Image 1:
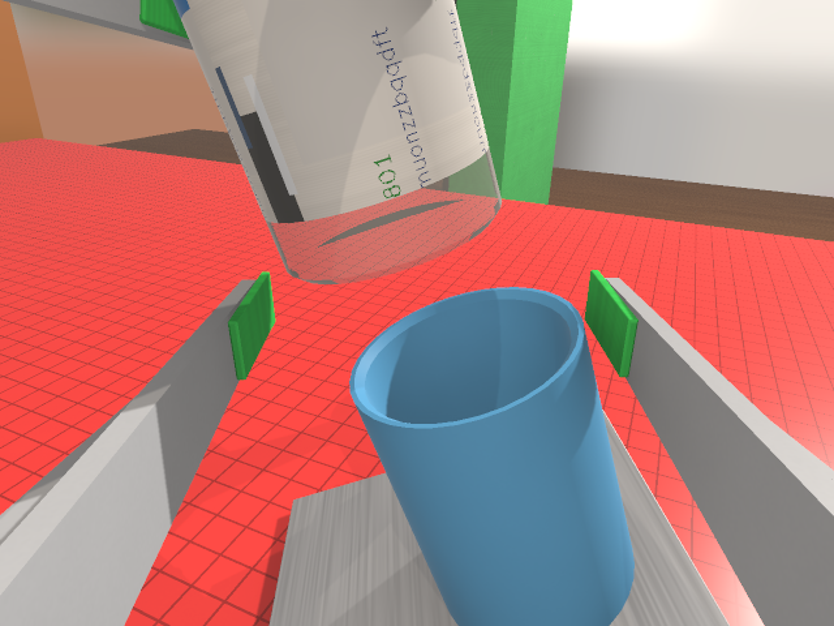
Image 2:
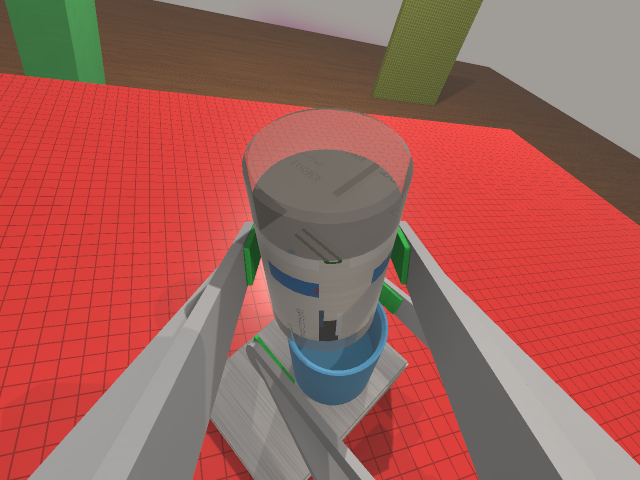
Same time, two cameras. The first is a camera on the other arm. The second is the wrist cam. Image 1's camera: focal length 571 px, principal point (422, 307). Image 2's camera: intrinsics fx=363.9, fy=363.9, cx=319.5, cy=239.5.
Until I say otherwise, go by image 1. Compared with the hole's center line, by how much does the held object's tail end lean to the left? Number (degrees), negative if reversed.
-1

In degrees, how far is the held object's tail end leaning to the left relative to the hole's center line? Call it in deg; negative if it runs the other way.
-1

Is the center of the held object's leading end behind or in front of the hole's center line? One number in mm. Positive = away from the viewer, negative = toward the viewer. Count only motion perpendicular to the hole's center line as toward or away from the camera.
+4.8

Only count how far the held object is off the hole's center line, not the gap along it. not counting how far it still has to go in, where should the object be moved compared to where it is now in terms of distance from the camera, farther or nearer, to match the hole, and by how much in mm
nearer, 4.8 mm

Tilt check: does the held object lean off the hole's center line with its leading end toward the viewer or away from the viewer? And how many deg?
Toward, 2°

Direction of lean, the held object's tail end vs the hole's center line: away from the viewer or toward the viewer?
Away
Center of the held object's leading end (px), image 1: (394, 237)
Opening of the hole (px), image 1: (462, 346)
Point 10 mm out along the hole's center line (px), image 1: (450, 312)
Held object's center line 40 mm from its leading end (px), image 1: (335, 55)
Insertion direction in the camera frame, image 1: [0.30, 0.85, 0.43]
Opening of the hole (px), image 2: (337, 323)
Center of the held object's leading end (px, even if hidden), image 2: (324, 303)
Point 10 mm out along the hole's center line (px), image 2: (337, 316)
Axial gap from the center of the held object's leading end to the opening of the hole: 30.4 mm
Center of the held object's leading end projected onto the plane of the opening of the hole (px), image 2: (323, 326)
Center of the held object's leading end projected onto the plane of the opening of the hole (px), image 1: (433, 346)

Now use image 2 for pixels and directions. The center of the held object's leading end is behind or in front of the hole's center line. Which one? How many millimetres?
In front, 2.4 mm
